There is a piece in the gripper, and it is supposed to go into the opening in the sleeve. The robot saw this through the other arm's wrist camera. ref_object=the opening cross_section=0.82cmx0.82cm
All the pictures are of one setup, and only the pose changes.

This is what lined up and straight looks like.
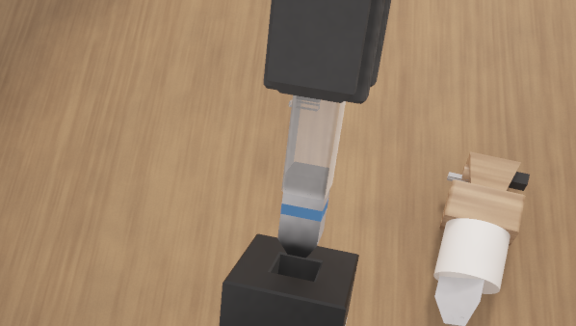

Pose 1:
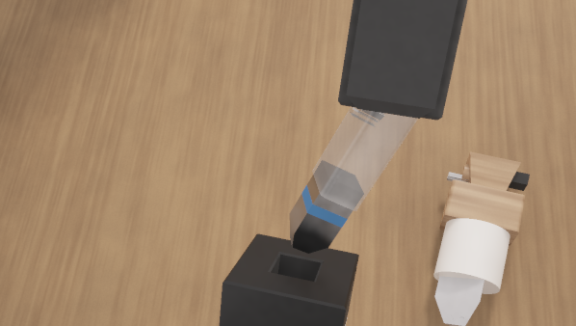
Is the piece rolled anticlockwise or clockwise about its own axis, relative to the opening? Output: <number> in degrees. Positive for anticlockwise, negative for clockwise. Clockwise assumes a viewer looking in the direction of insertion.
21.4
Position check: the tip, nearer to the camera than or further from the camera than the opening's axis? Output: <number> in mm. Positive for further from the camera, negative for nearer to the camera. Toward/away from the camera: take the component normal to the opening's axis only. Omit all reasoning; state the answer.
1.9
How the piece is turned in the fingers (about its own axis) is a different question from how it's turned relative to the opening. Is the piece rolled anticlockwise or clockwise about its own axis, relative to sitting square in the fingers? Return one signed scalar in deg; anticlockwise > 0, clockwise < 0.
23.2
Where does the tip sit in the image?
x=299, y=245
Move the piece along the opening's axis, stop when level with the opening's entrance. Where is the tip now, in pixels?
x=296, y=261

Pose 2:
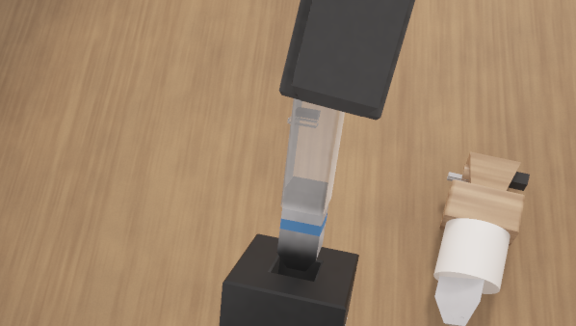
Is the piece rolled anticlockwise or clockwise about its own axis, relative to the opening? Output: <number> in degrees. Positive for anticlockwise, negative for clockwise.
0.0
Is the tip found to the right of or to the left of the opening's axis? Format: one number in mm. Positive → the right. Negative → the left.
0.2
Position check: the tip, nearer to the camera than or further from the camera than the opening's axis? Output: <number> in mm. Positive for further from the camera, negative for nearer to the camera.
0.0
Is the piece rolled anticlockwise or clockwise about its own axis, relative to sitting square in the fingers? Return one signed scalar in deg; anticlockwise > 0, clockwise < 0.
-12.4
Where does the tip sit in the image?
x=297, y=265
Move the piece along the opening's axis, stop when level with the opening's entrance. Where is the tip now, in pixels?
x=297, y=266

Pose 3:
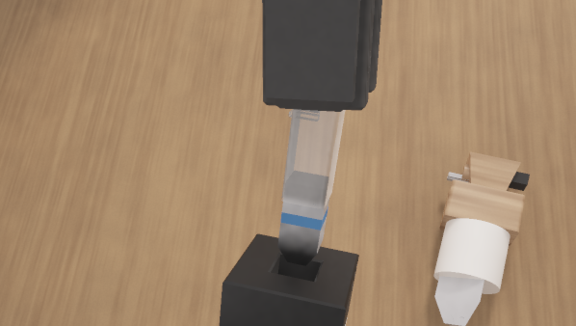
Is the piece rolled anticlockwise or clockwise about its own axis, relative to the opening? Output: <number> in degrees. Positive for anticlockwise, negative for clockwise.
0.0
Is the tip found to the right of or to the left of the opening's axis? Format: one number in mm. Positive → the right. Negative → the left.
0.2
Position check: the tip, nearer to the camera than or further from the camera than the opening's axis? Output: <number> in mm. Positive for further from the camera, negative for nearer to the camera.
0.2
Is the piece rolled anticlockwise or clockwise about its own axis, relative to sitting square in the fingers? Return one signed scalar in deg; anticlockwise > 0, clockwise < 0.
0.0
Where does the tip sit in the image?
x=298, y=260
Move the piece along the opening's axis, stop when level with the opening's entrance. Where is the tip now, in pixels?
x=297, y=265

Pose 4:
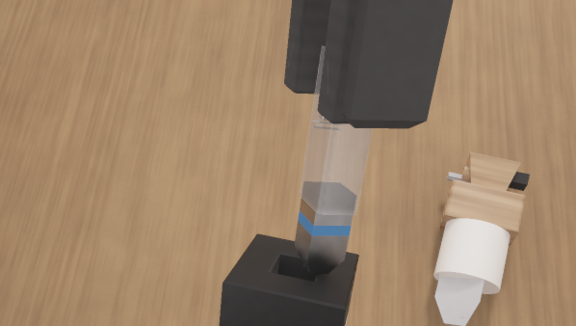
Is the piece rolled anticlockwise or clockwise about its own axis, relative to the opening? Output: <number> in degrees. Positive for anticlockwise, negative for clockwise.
31.2
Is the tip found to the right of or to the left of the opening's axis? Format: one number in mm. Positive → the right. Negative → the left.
3.6
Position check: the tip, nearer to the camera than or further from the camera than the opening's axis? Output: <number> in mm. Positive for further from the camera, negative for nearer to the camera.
-0.9
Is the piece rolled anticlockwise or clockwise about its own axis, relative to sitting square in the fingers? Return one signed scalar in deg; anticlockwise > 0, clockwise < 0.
0.7
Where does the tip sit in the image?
x=315, y=269
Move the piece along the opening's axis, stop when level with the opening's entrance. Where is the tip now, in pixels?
x=315, y=271

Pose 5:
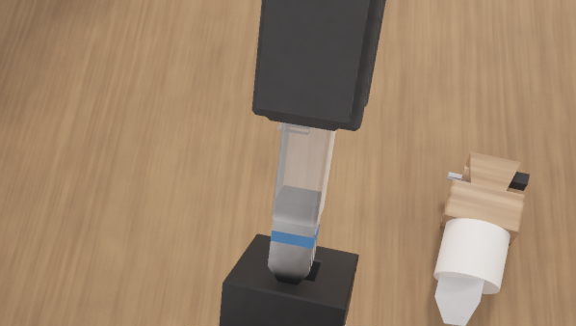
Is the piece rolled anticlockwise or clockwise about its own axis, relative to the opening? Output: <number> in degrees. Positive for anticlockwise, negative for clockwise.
2.0
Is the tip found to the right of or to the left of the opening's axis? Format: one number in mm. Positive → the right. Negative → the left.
-1.0
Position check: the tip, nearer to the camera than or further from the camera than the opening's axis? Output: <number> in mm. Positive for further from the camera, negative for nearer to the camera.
-5.4
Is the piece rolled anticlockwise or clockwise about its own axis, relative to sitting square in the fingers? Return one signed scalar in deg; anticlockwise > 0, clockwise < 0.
0.0
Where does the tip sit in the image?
x=289, y=278
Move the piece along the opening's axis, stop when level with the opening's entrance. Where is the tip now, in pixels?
x=289, y=279

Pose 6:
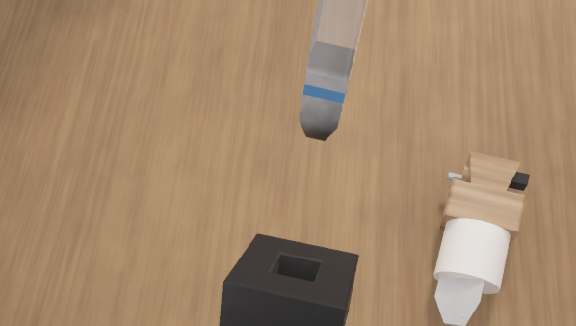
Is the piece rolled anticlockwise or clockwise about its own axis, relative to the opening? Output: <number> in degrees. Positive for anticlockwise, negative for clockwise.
4.1
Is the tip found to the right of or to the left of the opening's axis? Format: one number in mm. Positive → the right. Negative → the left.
0.2
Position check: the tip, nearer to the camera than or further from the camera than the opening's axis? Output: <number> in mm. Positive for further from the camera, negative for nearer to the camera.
10.5
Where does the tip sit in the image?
x=316, y=135
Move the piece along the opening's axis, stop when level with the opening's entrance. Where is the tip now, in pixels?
x=301, y=242

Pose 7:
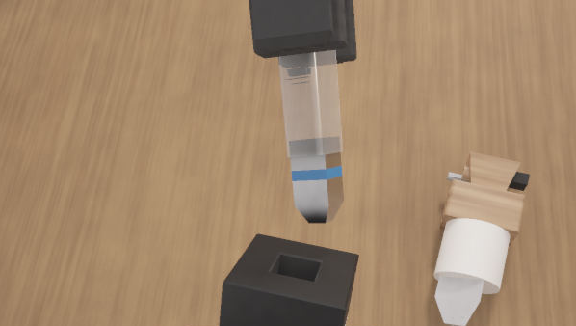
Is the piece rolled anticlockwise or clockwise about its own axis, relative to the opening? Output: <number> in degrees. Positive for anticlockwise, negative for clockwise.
-16.2
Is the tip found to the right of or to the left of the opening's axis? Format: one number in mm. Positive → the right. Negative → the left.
3.4
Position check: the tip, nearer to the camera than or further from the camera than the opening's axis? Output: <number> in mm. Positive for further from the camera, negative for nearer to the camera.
6.9
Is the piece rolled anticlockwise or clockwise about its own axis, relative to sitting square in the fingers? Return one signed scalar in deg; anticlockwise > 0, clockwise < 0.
-16.2
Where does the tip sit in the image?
x=321, y=221
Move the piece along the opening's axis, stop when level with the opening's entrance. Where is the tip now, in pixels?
x=316, y=252
